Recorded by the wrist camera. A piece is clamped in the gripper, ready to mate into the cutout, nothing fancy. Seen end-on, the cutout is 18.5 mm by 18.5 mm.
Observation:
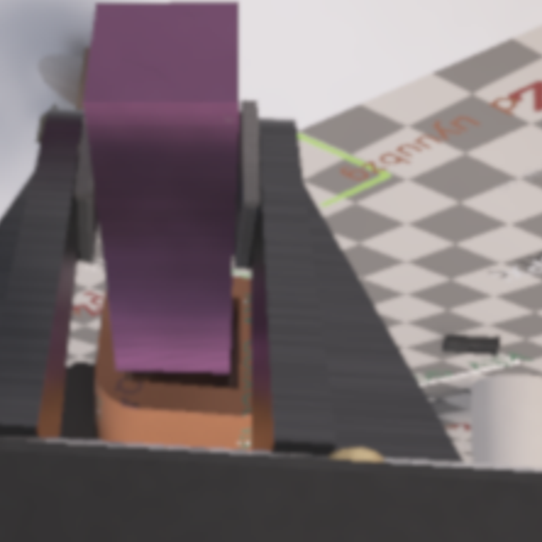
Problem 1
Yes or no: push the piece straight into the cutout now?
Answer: No. Swing the piece's back end 3.2° right and 2.4° to the far side, pivoting on its tip. Shift the piece 1.7 mm right and 5.3 mm to the far side. Then push it straight in.
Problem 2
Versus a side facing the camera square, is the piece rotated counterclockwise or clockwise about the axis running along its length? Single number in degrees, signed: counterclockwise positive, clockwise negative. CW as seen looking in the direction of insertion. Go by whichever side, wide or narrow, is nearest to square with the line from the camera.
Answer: -3.7
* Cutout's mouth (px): [184, 337]
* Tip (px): [174, 323]
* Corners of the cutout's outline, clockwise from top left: [133, 290], [240, 297], [239, 389], [124, 380]
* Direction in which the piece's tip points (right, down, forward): [0.07, 0.62, 0.78]
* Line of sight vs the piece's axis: 33.6°
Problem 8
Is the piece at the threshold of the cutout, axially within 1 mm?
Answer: No
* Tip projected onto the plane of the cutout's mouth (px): [171, 363]
